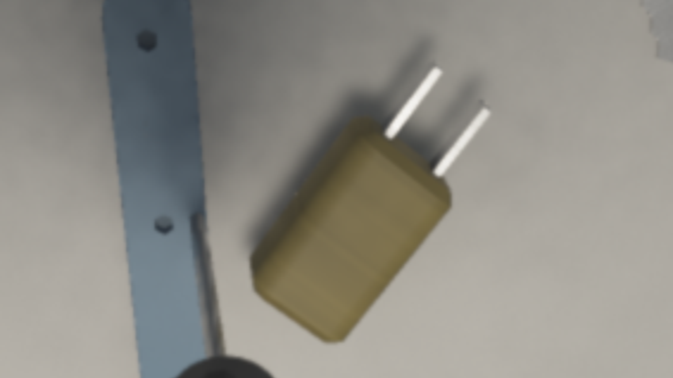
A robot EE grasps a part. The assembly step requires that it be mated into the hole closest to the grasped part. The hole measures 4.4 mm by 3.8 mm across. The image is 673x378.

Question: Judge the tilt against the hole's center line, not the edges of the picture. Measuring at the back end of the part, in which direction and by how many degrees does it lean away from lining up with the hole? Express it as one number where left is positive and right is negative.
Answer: -3°

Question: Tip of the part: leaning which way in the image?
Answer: Left

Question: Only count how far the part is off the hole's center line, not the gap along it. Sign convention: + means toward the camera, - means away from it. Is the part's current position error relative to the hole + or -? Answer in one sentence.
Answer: The error is +.

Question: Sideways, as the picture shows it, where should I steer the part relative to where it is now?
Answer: Further left

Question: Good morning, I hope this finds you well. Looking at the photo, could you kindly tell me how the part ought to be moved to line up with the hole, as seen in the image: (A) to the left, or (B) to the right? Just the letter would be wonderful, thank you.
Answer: A

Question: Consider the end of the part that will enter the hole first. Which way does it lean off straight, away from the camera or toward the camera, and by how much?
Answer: Toward the camera, 3°

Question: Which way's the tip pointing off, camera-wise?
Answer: Toward the camera.

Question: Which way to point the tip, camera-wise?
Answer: Away from the camera.
